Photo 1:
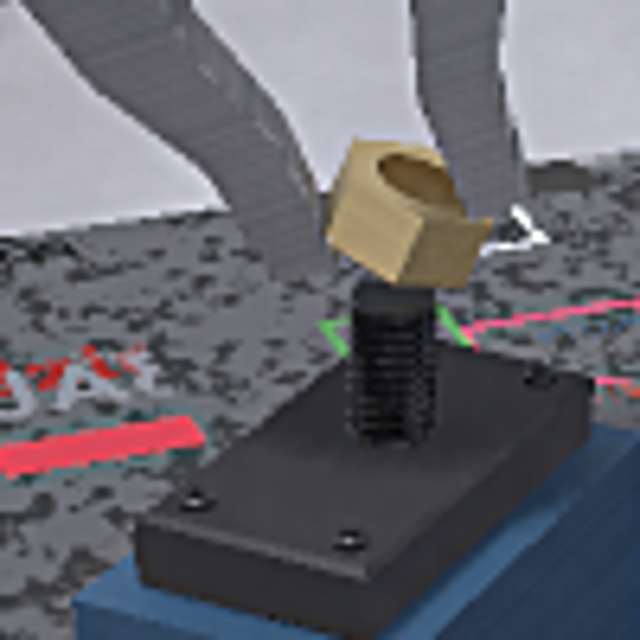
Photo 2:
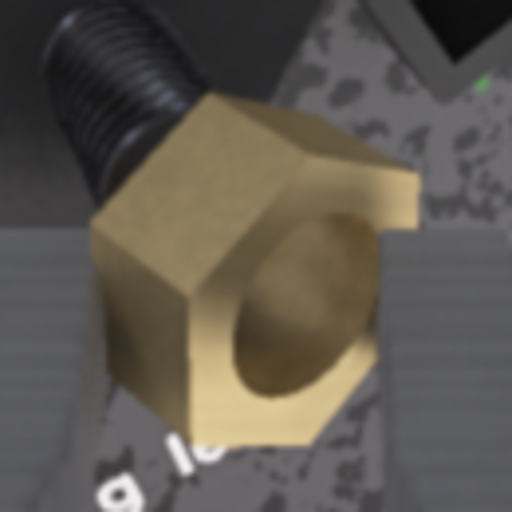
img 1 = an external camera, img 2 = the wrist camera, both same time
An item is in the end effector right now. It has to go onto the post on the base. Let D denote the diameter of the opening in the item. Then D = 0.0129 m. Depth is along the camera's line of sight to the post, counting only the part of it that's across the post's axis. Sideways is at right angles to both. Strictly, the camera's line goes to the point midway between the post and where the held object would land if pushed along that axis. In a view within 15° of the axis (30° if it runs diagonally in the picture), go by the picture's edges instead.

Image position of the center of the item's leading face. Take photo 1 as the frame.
[393, 246]
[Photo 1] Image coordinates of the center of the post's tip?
[393, 293]
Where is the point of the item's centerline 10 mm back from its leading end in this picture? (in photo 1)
[422, 182]
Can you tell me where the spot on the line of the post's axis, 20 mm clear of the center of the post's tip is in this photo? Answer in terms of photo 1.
[393, 155]
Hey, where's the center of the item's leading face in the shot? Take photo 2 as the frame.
[208, 234]
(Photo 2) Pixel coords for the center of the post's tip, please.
[179, 184]
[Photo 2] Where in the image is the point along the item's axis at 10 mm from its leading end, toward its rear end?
[307, 304]
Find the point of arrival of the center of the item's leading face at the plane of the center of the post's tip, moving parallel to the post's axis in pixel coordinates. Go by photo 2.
[179, 182]
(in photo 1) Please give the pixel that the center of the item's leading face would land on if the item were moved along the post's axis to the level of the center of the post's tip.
[393, 293]
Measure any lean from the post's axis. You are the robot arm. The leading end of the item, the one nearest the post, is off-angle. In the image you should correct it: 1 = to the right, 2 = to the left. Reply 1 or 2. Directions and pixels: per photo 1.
1
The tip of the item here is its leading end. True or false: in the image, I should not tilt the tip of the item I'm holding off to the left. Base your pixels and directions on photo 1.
True
